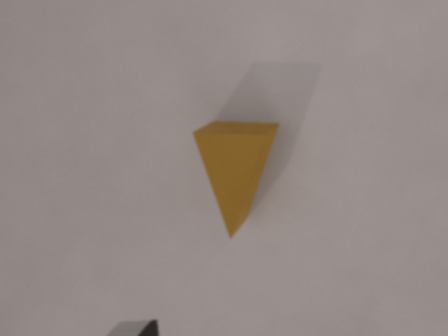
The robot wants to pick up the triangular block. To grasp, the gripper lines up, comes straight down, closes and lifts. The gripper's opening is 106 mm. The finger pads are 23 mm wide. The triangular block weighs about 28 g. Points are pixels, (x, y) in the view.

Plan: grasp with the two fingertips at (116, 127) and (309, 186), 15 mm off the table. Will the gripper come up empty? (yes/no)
no
